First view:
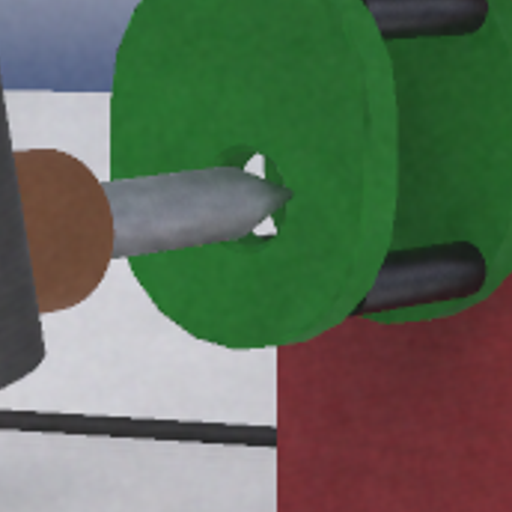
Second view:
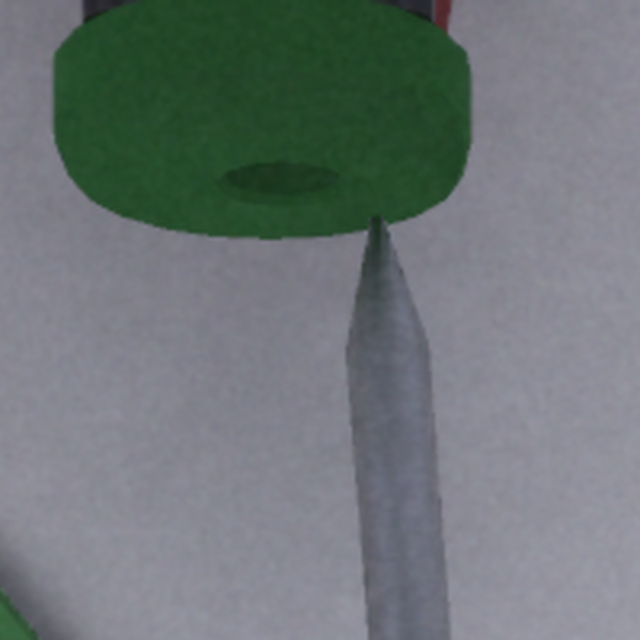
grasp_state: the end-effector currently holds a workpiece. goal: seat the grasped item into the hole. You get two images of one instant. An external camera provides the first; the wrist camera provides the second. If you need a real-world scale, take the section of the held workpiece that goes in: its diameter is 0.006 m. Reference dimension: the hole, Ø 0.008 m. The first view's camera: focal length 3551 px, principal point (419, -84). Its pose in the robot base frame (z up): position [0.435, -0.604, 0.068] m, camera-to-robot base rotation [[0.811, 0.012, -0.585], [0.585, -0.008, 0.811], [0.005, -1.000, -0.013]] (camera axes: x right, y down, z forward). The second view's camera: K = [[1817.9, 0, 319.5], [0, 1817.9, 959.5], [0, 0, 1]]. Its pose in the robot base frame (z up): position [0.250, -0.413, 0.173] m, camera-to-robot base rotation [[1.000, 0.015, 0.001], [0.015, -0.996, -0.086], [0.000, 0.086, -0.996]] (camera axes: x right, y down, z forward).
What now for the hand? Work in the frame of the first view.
Swing the workpiece's back end 5 degrees to the far side, pivoting on its leading end. Shift the workpiece 0.007 m to the far side. Then guide it straight in.
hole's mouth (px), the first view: (244, 199)
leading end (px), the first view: (289, 194)
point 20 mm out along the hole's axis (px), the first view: (90, 217)
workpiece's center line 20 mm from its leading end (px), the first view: (151, 214)
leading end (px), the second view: (377, 217)
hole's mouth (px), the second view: (282, 185)
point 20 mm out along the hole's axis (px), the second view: (282, 473)
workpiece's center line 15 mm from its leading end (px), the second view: (394, 434)
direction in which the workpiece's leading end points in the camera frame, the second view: [-0.08, -0.99, -0.09]
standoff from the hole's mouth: 0.003 m
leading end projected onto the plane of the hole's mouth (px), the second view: (377, 180)
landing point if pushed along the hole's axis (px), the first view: (307, 191)

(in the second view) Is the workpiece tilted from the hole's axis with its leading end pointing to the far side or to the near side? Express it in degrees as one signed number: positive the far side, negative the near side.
0
